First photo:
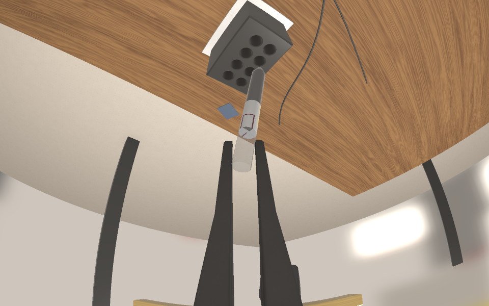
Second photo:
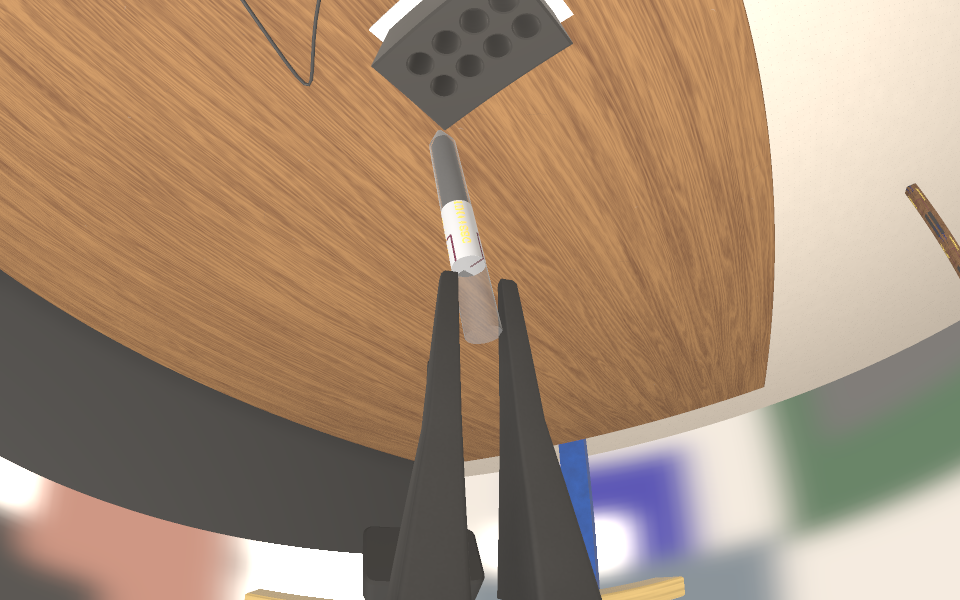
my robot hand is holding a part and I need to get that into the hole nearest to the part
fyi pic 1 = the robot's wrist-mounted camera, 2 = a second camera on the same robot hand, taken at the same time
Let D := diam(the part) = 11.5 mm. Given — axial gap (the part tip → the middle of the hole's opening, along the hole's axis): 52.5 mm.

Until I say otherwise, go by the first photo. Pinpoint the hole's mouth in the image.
x=255, y=41

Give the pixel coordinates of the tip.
x=259, y=68

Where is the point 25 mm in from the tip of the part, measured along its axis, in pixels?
x=256, y=84

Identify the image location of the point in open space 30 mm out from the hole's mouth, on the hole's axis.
x=257, y=54

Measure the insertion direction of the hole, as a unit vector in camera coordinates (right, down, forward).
[-0.02, -0.82, 0.57]

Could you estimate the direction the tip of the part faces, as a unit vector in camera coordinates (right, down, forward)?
[0.15, -0.81, 0.56]

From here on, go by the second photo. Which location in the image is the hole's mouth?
x=444, y=86

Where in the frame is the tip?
x=439, y=132

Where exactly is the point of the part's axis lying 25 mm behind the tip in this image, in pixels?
x=447, y=166

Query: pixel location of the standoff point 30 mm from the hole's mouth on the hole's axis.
x=441, y=112

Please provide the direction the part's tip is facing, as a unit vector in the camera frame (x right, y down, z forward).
[-0.19, -0.84, 0.51]

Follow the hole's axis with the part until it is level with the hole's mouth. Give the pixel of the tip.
x=444, y=83

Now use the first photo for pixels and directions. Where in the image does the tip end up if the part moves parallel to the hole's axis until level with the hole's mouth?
x=256, y=42

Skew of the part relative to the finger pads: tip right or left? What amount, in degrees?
10° right

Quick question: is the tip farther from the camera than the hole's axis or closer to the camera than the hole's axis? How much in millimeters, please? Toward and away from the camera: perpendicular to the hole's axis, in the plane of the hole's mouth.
2.2 mm farther

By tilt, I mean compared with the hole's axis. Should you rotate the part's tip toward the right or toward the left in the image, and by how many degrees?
Toward the left, 10°

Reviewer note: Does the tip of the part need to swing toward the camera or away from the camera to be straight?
The tip needs to swing 2° toward the camera.
